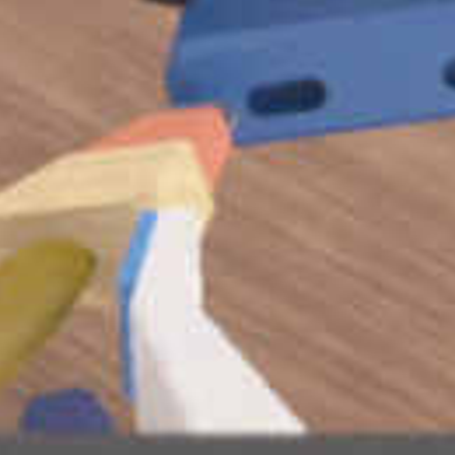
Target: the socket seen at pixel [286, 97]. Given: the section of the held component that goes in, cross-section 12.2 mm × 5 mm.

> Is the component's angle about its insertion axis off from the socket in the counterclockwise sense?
Yes.
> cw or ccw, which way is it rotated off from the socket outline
ccw
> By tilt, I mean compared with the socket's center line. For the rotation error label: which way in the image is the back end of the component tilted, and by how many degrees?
Left, 21°
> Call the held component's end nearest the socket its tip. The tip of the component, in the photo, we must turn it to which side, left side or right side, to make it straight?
left
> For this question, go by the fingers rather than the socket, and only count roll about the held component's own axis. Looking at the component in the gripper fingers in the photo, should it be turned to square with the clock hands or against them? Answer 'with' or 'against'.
with
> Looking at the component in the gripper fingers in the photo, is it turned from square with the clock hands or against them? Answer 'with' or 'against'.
against
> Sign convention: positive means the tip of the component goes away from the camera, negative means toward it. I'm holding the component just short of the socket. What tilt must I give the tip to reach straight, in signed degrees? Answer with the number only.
5
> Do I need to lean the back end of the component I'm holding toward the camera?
Yes.
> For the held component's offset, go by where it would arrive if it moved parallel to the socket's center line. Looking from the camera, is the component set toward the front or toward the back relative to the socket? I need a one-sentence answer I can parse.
It is set toward the back.
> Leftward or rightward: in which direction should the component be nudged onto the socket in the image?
Rightward
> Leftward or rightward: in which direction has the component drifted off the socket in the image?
Leftward
